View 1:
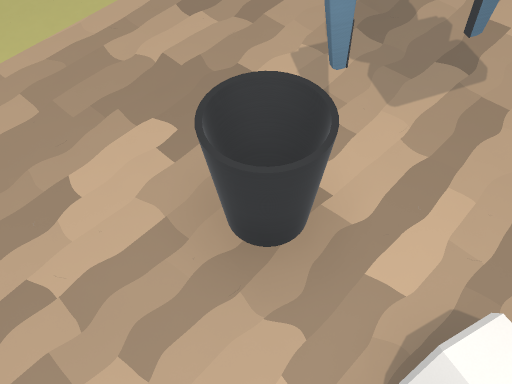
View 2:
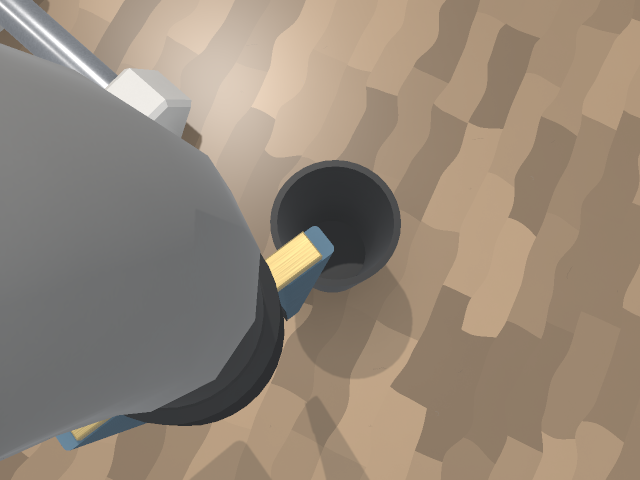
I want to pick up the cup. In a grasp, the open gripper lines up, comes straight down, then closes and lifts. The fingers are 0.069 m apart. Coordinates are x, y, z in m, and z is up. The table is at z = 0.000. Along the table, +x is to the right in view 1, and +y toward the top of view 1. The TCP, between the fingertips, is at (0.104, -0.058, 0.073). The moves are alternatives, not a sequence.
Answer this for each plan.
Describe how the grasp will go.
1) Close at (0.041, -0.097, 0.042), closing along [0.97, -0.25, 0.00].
A finger hits the cup on the way in.
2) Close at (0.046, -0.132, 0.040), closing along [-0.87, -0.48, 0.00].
It slips out as the fingers close.
